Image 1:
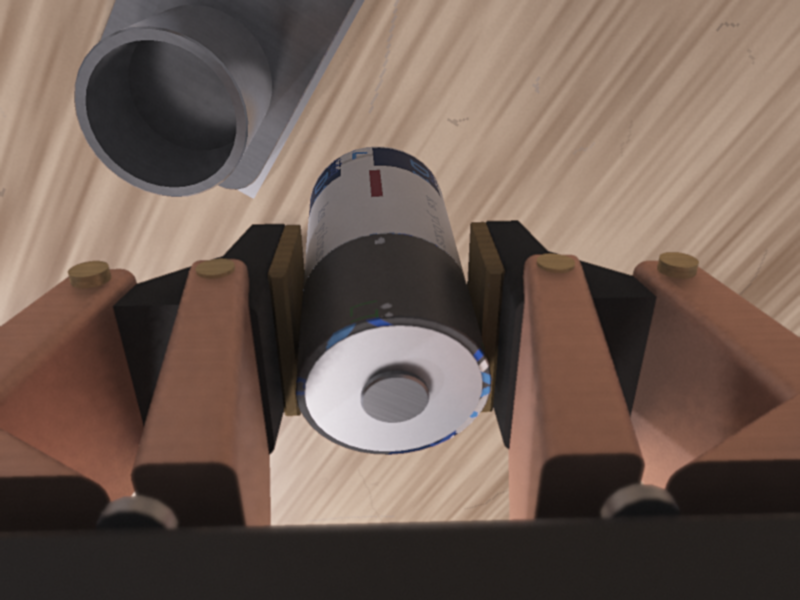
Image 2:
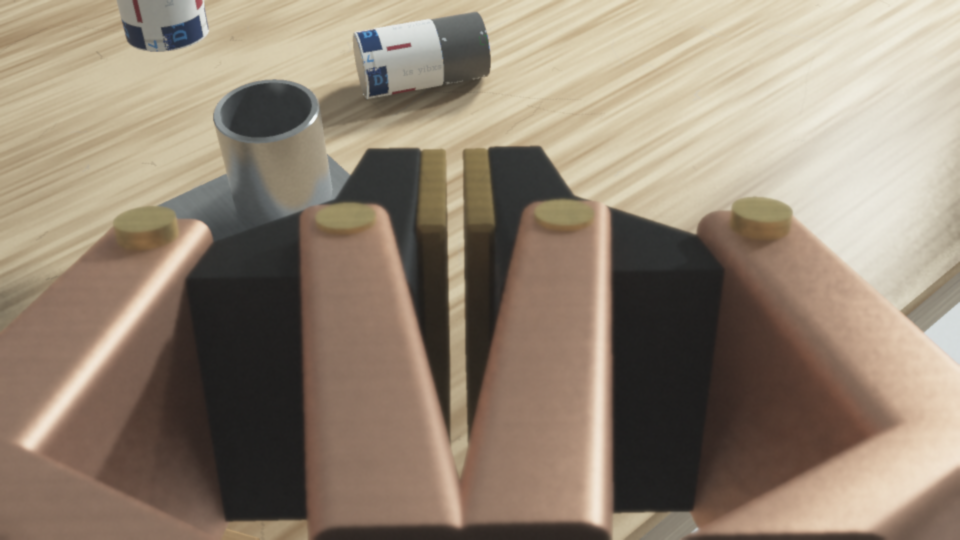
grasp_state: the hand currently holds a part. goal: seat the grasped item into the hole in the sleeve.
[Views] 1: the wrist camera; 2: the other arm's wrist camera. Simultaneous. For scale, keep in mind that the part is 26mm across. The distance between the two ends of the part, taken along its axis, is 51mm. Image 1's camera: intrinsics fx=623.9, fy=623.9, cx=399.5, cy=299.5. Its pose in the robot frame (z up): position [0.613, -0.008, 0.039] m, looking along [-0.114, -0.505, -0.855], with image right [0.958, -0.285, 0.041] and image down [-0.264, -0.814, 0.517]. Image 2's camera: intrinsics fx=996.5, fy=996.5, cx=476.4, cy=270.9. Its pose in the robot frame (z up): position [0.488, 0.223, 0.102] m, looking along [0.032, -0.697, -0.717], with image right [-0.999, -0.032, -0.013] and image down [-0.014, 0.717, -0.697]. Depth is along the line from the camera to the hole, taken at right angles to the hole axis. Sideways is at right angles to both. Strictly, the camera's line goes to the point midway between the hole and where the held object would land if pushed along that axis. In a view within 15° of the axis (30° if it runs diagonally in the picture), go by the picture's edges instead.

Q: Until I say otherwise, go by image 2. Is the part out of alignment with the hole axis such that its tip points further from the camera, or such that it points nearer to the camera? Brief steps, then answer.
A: If it were straight, the part would be seen about 59° from end-on
It's seen about 66° from end-on
Its tail end leans 66 - 59 = 7° further from the camera, so its tip points nearer to the camera
Final answer: Nearer
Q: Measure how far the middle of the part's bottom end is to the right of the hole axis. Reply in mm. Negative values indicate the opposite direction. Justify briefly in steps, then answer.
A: Tip at (168, 34), hole at (266, 109)
Gap along the axis ≈ 9.7 mm
Pushed straight in, it lands at (174, 59)
Its miss has a component of 77.2 px to the left
Scale that way ≈ 3.19 px/mm
Offset = 77.2 / 3.19 = 24.2 mm
Final answer: -24.2
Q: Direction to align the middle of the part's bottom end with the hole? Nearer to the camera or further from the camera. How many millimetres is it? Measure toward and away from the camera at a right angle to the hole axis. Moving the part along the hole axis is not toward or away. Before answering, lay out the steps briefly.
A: Image 2: tip at (168, 34), hole at (266, 109)
Image 1: tip at (376, 208), hole at (162, 118)
Let g be the gap along the axis, d the offset away from image 2's camera, and s the offset to the right in image 2
s ≈ -24.2 mm
In image 2 it looks 28.5 mm out along the axis: 0.81 g + 0.58 d + 0.03 s = 28.5
In image 1 it looks 37.5 mm across the axis (down is positive): 1.0 d - 0.04 s = 37.5
Solving: g = 9.9 mm, d = 36.5 mm
Final answer: Nearer, 36.5 mm
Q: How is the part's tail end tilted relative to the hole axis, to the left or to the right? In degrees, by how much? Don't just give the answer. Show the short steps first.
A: Tip at (168, 34)
10 mm back along its center line: (161, 5)
If it were straight, that would be at (160, 7)
The difference has a component of 1.2 px to the right
At about 3.26 px/mm, that's 1.2 / 3.26 = 0.4 mm
Its tail end leans asin(0.4 / 10) = 2° that way, so its tip points to the left
Final answer: Right, 2°
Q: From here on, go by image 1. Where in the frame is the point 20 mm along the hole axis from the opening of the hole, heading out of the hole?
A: (127, 150)
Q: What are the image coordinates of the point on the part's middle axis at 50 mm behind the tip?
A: (394, 393)
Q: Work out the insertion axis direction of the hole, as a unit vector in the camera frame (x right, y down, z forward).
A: [-0.04, -0.52, 0.86]
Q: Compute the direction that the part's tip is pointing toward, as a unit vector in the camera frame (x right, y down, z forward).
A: [-0.08, -0.61, 0.79]
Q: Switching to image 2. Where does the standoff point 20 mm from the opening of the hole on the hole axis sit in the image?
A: (255, 54)
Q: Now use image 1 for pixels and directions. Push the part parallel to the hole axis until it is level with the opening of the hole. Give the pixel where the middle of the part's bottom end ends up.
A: (376, 189)
